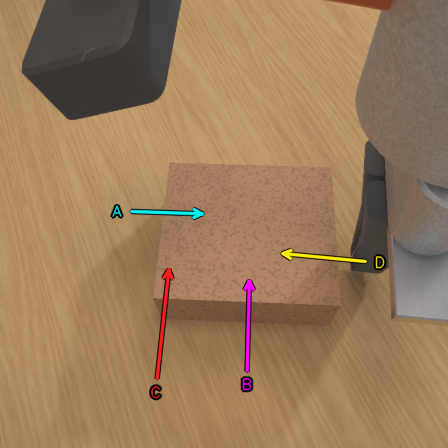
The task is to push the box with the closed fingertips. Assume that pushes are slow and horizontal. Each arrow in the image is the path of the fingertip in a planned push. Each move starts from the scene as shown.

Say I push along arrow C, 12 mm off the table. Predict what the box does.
It slides, and turns clockwise by about 25° (seen from above).

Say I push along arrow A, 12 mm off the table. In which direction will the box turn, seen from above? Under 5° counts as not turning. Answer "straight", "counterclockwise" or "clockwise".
clockwise
